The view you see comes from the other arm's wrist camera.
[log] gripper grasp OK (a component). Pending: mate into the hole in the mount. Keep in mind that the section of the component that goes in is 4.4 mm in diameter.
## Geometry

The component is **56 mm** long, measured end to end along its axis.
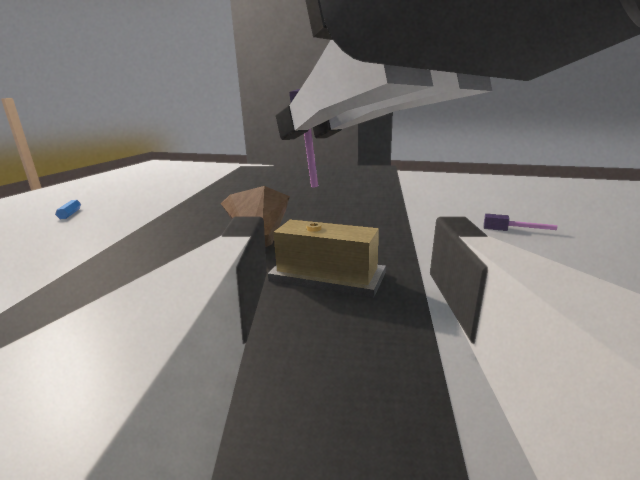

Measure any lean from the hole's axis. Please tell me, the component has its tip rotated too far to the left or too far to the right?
Too far to the right.
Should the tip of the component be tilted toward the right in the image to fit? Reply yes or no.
no
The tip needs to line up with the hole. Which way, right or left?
left
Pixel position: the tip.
[314, 186]
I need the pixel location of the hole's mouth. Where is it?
[314, 224]
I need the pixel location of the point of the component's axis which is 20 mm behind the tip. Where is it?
[310, 154]
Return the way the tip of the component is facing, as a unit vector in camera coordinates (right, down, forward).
[0.12, 0.89, 0.44]
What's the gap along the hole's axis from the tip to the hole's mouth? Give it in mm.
27 mm
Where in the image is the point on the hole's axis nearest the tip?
[312, 184]
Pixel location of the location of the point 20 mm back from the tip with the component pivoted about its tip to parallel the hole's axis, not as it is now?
[313, 153]
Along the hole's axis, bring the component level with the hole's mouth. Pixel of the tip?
[316, 226]
